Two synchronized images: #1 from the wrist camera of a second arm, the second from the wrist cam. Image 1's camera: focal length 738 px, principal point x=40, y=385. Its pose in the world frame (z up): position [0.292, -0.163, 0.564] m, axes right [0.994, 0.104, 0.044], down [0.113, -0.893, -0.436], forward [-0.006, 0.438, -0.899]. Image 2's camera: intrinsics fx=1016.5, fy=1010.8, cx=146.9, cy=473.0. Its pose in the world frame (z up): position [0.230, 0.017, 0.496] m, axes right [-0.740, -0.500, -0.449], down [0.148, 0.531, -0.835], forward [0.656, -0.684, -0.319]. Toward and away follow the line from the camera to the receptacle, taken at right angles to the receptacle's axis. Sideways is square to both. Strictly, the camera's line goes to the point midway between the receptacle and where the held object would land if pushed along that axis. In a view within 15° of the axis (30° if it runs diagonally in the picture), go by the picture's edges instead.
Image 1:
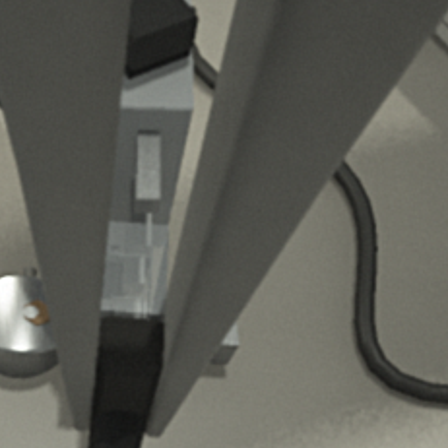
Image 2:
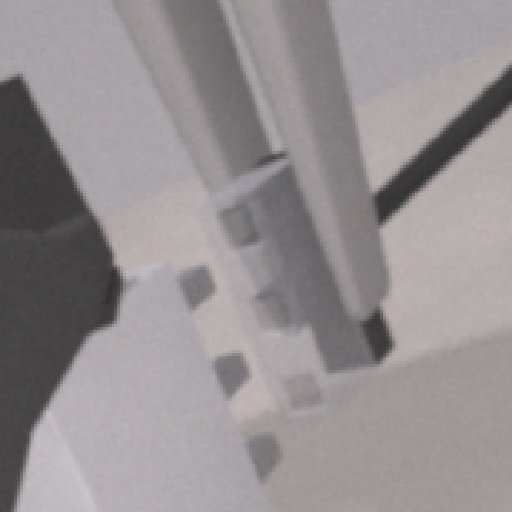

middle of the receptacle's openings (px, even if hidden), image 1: x=128, y=286
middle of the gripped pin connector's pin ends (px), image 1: x=139, y=250
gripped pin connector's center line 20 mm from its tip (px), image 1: x=140, y=160
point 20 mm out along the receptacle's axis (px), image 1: x=134, y=190
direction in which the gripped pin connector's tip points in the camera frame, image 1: [-0.07, 0.91, -0.42]
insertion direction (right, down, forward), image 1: [-0.10, 0.90, -0.43]
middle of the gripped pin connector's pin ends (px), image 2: x=234, y=365
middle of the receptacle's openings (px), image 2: x=268, y=316
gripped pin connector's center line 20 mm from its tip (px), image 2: x=161, y=440
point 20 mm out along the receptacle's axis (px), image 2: x=197, y=385
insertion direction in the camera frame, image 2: [0.50, -0.52, 0.69]
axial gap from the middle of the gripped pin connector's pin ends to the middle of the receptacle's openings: 9.2 mm
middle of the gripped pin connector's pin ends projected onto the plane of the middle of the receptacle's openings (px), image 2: x=265, y=335
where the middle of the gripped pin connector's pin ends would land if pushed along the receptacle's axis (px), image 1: x=137, y=295
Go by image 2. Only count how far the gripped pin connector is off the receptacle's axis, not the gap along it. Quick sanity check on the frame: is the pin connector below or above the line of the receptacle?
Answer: Below
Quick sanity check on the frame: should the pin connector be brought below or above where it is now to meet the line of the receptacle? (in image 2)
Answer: Above
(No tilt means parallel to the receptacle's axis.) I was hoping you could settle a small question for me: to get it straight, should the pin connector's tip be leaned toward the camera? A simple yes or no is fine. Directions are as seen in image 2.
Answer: Yes
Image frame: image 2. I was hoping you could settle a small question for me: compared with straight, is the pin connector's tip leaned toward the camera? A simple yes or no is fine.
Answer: No
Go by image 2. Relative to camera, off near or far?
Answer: Far
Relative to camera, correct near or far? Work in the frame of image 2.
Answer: Near
